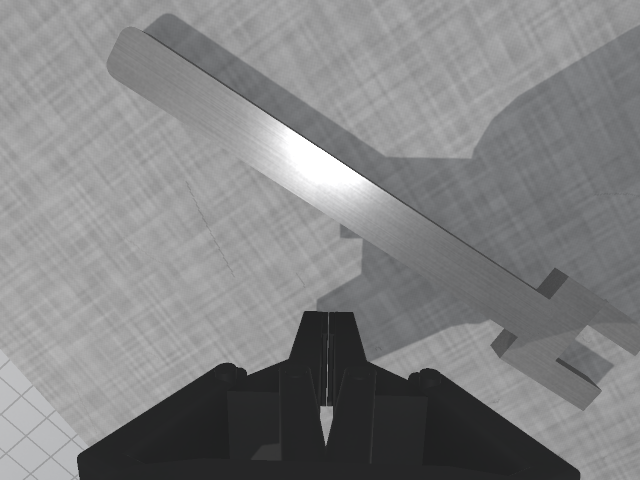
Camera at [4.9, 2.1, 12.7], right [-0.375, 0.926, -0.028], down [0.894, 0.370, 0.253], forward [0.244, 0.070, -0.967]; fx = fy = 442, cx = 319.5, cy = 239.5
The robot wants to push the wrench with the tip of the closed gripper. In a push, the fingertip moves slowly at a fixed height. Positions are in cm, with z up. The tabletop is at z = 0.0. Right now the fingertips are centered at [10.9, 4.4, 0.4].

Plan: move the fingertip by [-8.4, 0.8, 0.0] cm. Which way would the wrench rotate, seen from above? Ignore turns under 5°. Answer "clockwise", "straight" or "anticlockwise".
clockwise

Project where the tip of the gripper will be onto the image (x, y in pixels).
[477, 85]

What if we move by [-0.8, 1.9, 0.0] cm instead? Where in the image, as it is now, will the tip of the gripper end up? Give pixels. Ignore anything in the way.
[396, 345]
